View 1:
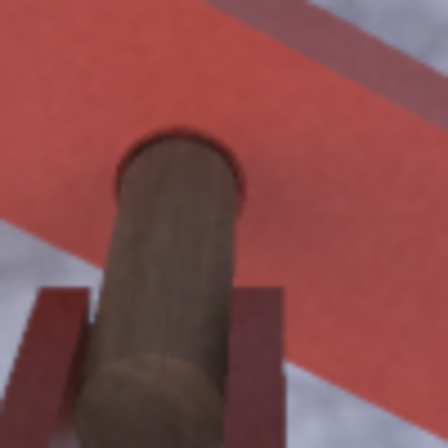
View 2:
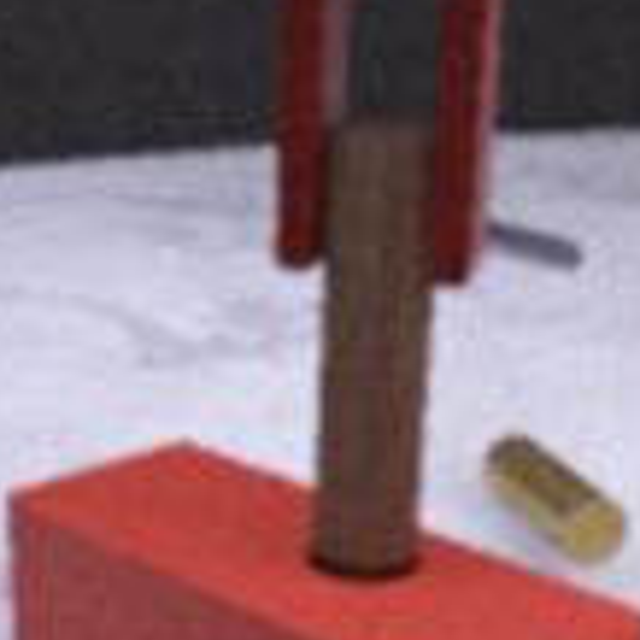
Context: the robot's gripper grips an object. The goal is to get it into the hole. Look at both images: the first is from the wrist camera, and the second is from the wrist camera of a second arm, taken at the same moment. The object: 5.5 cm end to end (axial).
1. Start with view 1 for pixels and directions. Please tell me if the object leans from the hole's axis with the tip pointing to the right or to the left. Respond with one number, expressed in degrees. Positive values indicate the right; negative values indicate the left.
0
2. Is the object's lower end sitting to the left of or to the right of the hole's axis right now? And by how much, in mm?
Left, 0.1 mm
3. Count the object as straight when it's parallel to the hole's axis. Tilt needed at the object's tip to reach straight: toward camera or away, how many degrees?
Away, 2°
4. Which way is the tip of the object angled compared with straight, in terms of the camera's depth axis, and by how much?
Toward the camera, 2°
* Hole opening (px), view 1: (180, 189)
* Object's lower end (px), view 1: (179, 194)
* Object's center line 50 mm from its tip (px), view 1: (154, 397)
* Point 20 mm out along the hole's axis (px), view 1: (171, 251)
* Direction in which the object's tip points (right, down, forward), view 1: [-0.01, -0.37, 0.93]
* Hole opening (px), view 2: (363, 558)
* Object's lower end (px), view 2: (364, 545)
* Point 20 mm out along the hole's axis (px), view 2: (370, 413)
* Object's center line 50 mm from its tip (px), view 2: (385, 164)
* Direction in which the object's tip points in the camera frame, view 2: [-0.05, 0.92, 0.38]
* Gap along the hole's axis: 1.8 mm
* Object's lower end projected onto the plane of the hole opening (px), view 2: (363, 558)
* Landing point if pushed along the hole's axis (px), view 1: (179, 189)
